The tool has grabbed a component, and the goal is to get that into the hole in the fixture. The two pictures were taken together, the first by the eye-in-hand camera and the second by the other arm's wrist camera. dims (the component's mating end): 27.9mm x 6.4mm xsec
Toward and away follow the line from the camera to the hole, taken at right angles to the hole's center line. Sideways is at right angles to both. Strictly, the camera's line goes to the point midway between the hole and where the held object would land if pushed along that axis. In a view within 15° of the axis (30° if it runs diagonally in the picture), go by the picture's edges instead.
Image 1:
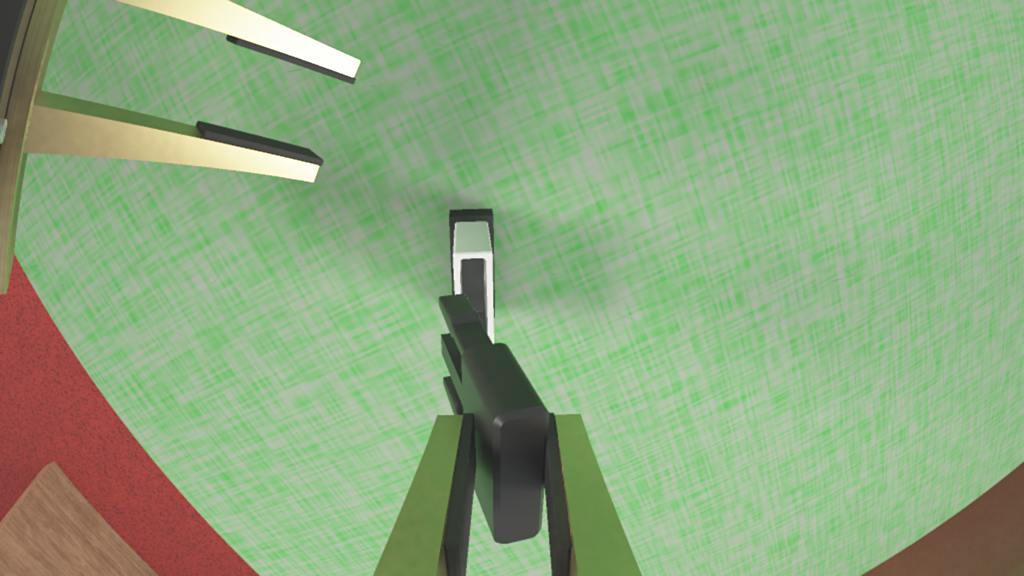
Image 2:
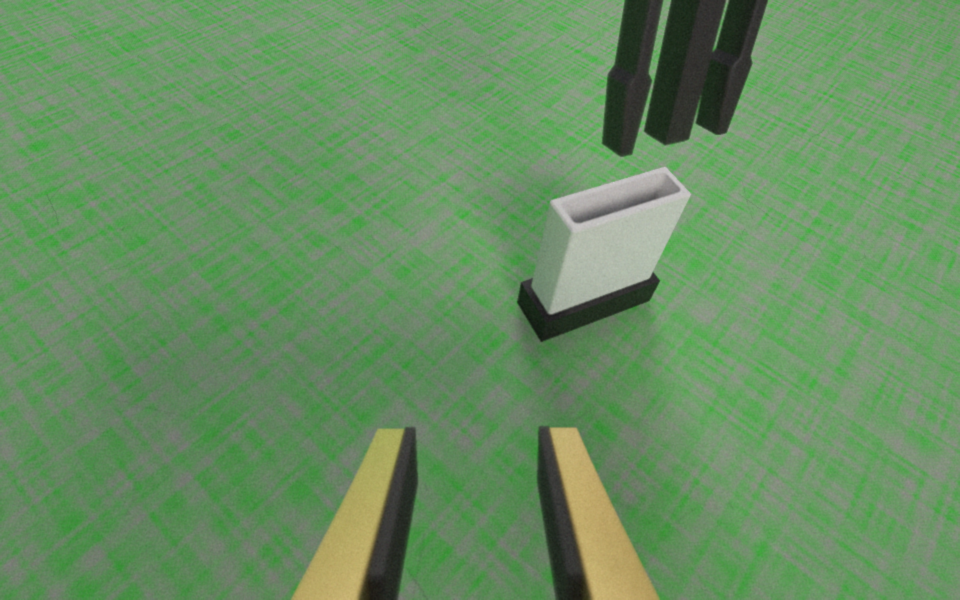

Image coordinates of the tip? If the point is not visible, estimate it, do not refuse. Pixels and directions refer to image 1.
[453, 341]
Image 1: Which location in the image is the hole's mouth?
[474, 307]
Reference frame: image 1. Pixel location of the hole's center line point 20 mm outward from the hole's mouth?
[475, 341]
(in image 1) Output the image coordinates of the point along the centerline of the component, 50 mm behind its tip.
[519, 482]
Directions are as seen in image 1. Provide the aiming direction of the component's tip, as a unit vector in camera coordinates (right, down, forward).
[-0.31, -0.40, 0.86]
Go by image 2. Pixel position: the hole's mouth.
[622, 196]
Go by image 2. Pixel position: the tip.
[665, 137]
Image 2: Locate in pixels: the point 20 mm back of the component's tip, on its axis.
[692, 23]
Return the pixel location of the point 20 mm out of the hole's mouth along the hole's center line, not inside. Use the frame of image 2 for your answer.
[649, 121]
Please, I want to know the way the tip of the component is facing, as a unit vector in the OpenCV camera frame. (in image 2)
[-0.01, 0.76, 0.65]
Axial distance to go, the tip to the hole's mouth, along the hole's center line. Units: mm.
20.0 mm
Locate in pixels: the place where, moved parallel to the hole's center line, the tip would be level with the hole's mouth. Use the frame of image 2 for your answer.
[635, 213]
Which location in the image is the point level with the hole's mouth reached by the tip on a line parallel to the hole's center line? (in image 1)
[454, 307]
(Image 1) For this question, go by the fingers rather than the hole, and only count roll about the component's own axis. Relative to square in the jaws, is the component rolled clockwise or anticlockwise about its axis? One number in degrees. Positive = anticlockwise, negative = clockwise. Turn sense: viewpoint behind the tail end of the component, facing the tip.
-1
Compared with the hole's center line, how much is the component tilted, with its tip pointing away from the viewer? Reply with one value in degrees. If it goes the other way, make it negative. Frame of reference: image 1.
-3
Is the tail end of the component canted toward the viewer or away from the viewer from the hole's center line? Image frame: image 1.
Away
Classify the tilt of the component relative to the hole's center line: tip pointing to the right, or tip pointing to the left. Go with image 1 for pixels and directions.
Left
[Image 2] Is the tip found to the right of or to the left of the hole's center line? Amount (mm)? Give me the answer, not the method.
Right, 3.9 mm
